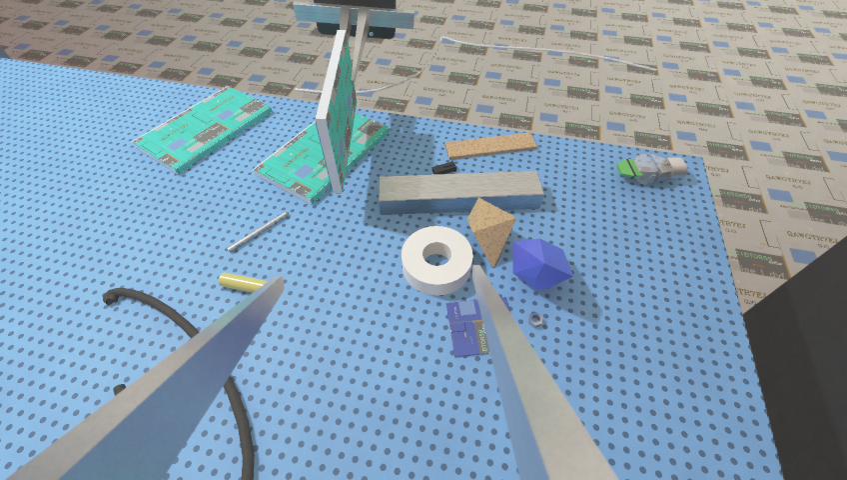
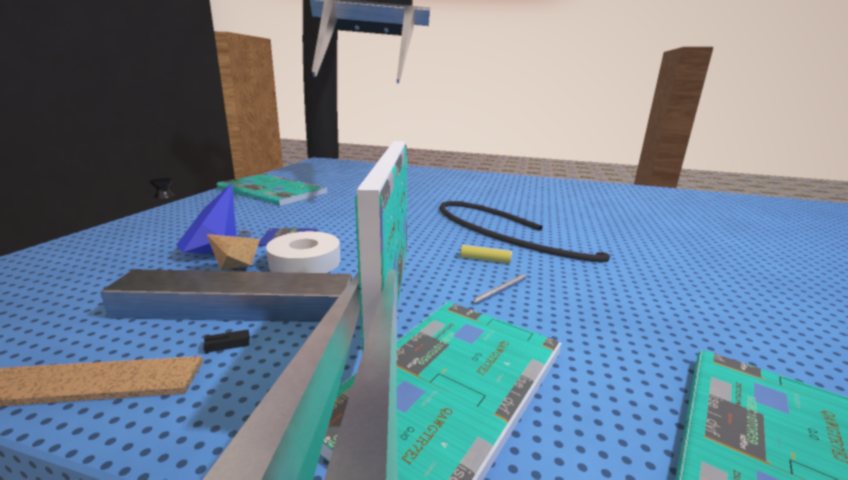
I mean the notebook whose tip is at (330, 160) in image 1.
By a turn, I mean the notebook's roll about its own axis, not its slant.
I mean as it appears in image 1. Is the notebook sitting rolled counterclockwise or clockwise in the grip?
counterclockwise
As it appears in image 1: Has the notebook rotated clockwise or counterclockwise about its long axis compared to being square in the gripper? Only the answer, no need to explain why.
counterclockwise
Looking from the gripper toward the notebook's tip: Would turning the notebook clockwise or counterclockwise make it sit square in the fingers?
counterclockwise
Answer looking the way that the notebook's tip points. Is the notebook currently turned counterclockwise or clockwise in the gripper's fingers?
clockwise
